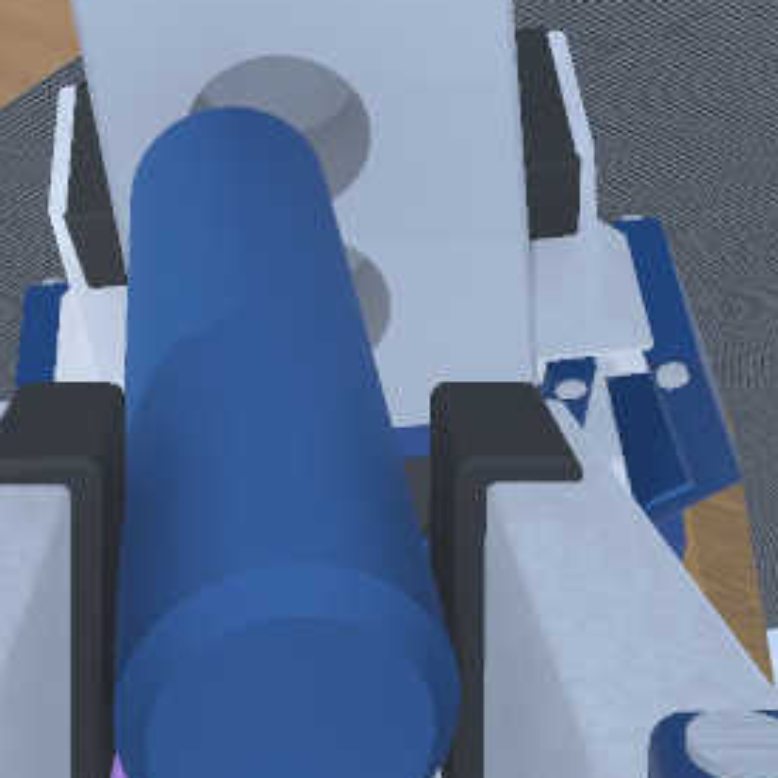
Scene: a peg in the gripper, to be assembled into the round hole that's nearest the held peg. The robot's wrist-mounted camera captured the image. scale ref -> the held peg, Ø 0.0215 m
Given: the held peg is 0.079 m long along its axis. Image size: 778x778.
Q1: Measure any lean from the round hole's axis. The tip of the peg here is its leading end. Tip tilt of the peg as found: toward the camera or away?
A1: As found, the tip is tilted 9° away from the camera.
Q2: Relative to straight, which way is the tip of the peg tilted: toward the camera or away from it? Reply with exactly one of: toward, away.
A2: away
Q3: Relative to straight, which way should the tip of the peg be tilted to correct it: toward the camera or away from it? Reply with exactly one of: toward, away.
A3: toward
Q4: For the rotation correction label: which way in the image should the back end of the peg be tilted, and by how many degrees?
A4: Left, 4°
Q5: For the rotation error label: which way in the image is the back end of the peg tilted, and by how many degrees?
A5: Right, 4°
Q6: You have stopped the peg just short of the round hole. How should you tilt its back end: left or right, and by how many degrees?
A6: Left, 4°
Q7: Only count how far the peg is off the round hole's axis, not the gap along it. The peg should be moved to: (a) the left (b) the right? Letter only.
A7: b
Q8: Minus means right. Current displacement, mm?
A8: 5.5 mm
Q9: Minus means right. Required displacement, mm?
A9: -5.5 mm
